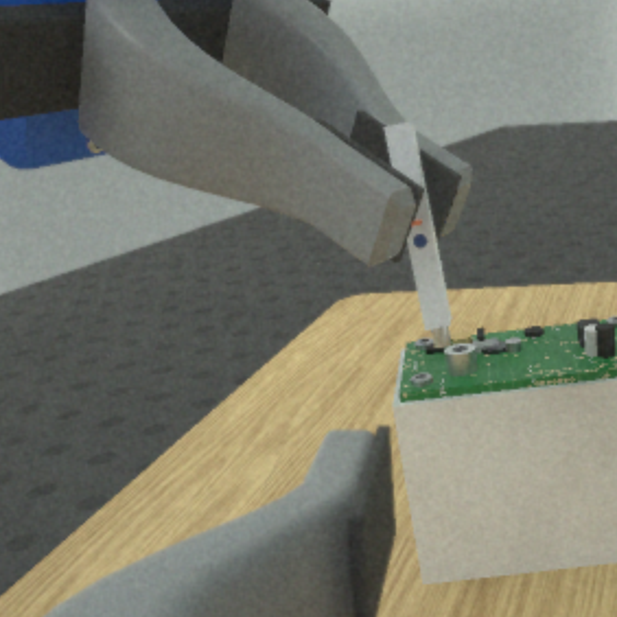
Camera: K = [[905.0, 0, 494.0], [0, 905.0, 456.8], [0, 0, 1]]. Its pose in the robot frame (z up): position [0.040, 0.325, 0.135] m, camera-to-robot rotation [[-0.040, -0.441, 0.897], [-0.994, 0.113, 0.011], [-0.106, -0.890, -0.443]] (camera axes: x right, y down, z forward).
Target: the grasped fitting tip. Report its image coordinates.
(443, 345)

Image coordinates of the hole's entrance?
(459, 349)

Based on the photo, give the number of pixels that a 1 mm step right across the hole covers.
4.0

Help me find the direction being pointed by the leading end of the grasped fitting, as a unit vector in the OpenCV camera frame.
[0.18, 0.94, 0.30]

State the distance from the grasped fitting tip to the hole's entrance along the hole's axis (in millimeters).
12.3 mm

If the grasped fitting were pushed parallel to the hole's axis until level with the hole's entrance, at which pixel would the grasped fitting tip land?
(450, 399)

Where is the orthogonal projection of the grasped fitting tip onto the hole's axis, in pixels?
(453, 301)

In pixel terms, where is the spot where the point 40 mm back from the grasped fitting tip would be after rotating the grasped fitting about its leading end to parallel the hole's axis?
(415, 150)

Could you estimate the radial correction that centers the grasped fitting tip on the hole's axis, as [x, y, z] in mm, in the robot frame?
[32.0, -2.2, 0.0]

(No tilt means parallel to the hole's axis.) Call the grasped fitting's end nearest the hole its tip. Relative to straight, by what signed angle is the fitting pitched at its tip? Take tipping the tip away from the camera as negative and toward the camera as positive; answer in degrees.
+9°

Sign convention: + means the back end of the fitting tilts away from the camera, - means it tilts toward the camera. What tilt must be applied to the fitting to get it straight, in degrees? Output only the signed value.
-9

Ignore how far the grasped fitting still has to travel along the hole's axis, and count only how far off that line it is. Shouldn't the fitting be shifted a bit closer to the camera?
No

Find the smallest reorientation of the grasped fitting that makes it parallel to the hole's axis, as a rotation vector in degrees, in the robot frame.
[4, -9, 0]

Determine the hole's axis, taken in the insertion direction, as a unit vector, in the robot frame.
[0.00, 0.00, -1.00]

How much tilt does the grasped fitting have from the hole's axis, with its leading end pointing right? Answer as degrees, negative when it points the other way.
3

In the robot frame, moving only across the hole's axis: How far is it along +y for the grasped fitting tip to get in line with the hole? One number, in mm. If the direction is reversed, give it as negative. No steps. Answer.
-2.2

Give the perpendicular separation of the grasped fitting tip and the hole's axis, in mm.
32.1 mm
